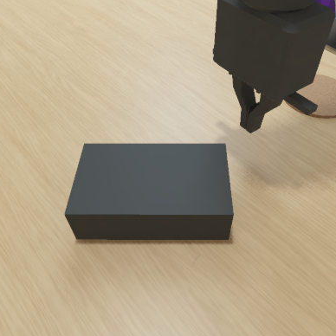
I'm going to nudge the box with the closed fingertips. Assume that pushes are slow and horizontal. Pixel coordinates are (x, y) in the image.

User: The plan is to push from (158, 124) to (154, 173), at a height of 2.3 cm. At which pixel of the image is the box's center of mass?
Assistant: (153, 189)

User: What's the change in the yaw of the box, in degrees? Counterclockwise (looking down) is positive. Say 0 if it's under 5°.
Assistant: 0
